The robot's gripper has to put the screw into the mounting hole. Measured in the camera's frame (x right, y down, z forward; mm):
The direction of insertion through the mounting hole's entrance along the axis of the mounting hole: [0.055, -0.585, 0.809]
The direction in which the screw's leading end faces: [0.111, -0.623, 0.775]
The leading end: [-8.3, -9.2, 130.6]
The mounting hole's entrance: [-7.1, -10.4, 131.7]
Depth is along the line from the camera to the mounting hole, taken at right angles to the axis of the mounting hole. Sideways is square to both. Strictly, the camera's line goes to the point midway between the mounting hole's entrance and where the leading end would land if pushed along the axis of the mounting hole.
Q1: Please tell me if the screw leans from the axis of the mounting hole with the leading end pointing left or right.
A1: right

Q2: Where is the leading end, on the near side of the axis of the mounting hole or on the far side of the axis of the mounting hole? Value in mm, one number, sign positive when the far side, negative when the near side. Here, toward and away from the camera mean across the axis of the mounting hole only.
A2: 0.5

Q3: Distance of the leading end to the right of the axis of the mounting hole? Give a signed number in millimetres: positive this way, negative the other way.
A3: -1.1

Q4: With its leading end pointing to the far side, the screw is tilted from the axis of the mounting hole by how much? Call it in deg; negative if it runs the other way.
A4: -3
